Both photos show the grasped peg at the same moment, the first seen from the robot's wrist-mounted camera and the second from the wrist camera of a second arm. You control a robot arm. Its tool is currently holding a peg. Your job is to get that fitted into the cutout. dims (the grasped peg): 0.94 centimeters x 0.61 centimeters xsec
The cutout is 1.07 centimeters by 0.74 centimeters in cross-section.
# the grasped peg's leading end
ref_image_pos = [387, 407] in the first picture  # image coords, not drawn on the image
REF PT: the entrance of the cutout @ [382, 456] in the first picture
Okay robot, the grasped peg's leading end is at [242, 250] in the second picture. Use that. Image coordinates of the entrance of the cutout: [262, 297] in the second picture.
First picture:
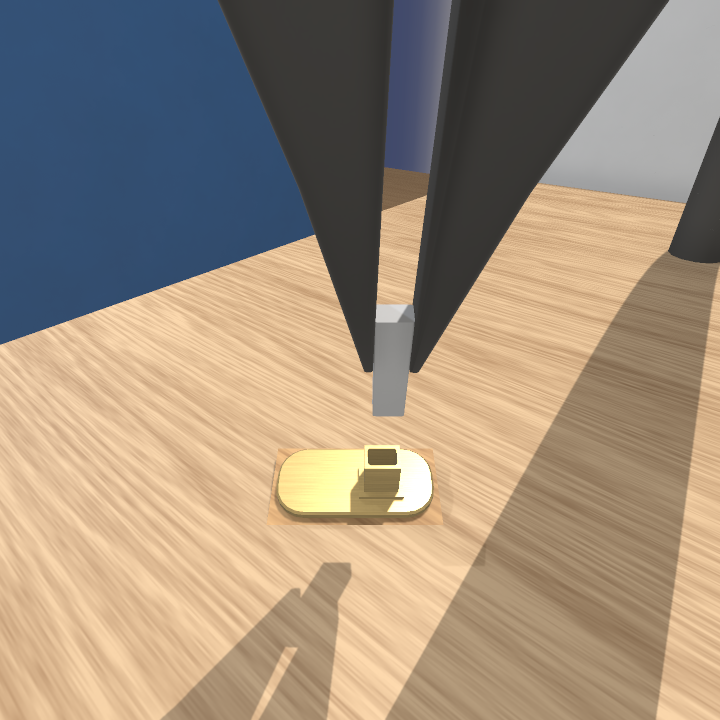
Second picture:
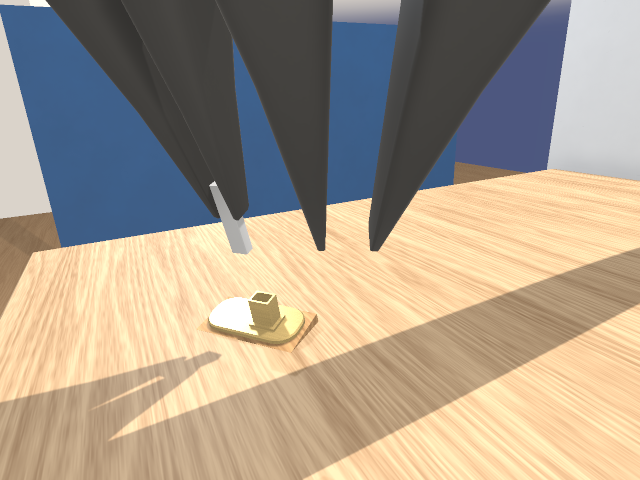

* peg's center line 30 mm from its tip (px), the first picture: [392, 338]
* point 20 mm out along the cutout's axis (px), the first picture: [384, 422]
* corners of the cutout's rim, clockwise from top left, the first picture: [367, 448], [396, 448], [397, 465], [367, 465]
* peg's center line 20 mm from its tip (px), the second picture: [231, 217]
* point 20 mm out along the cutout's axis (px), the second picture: [255, 268]
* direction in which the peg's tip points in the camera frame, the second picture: [0.16, 0.82, 0.55]
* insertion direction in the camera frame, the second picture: [0.11, 0.87, 0.48]
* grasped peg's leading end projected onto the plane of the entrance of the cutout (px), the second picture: [255, 304]
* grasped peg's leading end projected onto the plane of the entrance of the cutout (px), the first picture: [383, 473]
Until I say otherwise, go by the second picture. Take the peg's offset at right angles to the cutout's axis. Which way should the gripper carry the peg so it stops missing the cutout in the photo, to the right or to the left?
It should carry it to the right.
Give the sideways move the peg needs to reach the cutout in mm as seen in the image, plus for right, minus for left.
+4.3 mm
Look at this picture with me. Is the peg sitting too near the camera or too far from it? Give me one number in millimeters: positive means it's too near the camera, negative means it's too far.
+5.3 mm
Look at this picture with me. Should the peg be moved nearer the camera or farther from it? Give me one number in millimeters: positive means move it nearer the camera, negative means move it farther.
-5.3 mm
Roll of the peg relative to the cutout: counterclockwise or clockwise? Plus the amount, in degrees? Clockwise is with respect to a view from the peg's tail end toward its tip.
clockwise, 1°
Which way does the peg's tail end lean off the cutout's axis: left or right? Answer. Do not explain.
left
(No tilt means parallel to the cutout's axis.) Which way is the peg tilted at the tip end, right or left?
Right
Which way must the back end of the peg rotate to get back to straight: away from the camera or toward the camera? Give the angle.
Away from the camera, 4°
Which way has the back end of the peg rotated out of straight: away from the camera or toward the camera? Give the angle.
Toward the camera, 4°
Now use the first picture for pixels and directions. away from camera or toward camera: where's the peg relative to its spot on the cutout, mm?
toward camera, 6.8 mm
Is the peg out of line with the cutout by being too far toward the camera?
Yes
